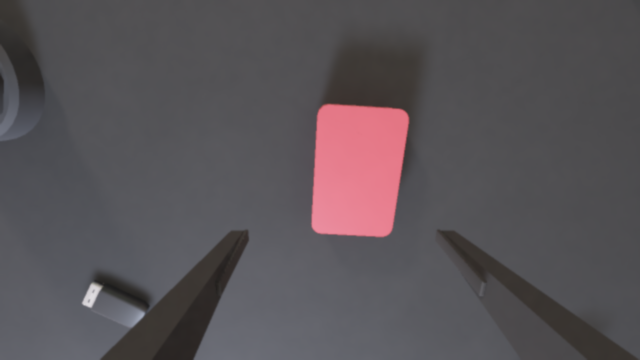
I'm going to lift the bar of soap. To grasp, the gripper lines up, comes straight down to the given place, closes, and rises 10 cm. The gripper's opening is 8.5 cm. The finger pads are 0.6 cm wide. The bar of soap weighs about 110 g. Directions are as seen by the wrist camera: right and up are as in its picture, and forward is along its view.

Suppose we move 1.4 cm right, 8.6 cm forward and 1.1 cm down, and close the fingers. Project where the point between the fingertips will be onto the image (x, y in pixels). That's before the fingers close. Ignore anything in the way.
(351, 226)

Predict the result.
It slips out as the fingers close.

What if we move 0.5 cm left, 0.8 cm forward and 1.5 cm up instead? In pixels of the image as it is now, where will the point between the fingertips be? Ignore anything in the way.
(330, 201)

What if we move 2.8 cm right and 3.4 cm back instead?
(437, 256)

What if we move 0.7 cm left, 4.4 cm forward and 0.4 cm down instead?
(325, 226)

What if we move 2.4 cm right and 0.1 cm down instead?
(395, 237)

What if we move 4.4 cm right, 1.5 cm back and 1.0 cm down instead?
(455, 269)

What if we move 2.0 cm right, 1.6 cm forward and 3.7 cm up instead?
(378, 157)

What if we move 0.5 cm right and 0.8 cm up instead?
(352, 217)

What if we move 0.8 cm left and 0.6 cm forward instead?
(324, 232)
